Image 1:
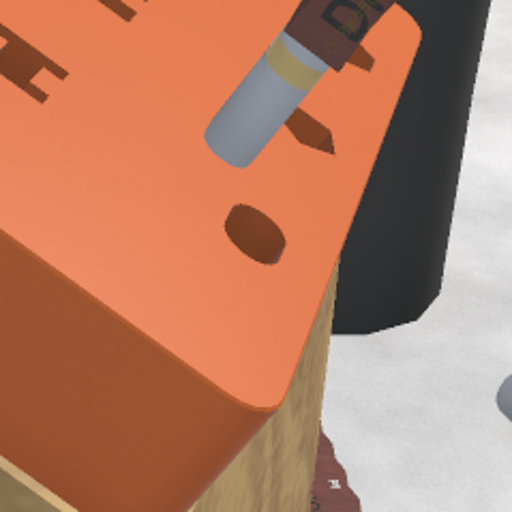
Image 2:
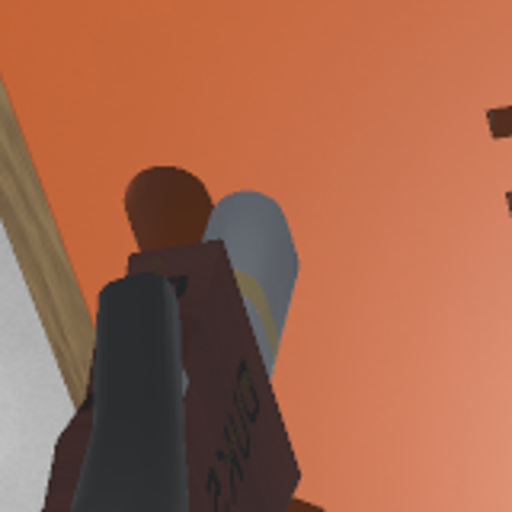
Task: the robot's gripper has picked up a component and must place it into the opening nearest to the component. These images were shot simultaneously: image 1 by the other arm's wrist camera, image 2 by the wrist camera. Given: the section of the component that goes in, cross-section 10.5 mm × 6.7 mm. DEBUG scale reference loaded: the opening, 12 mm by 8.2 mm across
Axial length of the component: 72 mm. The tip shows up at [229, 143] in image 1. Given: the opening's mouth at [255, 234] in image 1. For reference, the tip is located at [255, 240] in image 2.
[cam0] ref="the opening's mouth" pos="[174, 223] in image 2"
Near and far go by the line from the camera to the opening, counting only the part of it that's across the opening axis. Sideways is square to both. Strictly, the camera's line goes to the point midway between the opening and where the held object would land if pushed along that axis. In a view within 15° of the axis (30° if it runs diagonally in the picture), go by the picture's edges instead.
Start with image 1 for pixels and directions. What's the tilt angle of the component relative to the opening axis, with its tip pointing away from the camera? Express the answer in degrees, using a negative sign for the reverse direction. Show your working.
Tip at [229, 143]
20 mm back along its center line: [330, 16]
If it were straight, that would be at [327, 16]
The difference has a component of 1.2 px farther from the camera
At about 3.02 px/mm, that's 1.2 / 3.02 = 0.4 mm
Its tail end leans asin(0.4 / 20) = 1° that way, so its tip points closer to the camera
Final answer: -1
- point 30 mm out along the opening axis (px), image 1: [404, 49]
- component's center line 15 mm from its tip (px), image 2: [227, 338]
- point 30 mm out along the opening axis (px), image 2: [107, 412]
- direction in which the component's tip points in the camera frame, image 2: [0.11, -0.54, 0.83]
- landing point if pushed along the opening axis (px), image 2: [268, 194]
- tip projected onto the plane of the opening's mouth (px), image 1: [191, 193]
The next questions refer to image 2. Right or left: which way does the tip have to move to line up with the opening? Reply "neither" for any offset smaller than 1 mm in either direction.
left
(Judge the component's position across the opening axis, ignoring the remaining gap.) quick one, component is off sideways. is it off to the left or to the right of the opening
to the right
